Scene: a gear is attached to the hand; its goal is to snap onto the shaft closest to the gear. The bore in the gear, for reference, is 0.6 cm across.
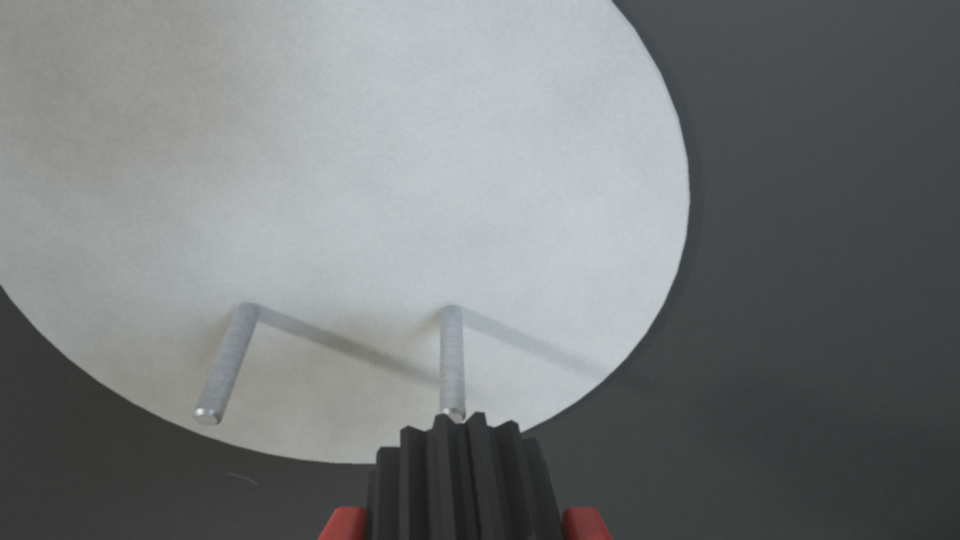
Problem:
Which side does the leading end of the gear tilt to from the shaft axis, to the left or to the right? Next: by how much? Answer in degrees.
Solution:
3.6° left

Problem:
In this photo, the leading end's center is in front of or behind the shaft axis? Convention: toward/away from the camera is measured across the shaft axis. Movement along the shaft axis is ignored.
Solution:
In front

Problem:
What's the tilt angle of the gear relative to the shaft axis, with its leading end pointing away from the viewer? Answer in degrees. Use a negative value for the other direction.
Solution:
+7.0

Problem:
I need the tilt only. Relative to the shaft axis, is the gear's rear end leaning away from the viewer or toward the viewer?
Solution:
Toward

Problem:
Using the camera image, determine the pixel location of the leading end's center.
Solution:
[458, 475]

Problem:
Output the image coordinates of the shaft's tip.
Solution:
[452, 418]

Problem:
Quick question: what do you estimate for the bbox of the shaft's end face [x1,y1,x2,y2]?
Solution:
[442, 412, 462, 425]

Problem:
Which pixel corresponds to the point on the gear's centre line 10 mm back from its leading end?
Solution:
[463, 524]

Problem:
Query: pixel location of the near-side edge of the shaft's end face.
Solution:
[452, 412]

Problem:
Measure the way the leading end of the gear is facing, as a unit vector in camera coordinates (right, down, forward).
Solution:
[-0.11, -0.52, 0.84]

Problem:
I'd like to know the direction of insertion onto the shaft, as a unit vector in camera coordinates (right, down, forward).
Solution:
[-0.05, -0.63, 0.78]

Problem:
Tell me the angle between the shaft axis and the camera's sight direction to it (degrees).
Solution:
53.1

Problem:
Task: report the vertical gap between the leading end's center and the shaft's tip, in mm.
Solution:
16.4

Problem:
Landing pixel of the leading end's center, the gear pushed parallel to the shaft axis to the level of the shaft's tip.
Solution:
[456, 402]
